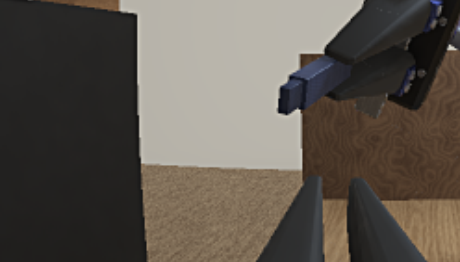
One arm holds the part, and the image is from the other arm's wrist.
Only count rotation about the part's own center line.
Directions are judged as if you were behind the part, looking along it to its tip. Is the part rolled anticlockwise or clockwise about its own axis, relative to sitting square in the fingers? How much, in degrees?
clockwise, 13°
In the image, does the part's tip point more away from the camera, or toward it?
toward
